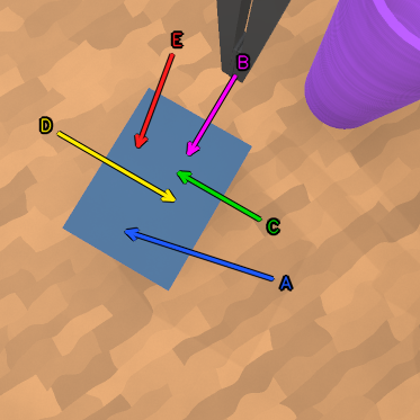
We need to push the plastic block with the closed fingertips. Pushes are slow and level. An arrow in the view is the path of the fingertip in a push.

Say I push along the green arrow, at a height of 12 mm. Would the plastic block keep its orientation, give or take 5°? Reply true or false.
false
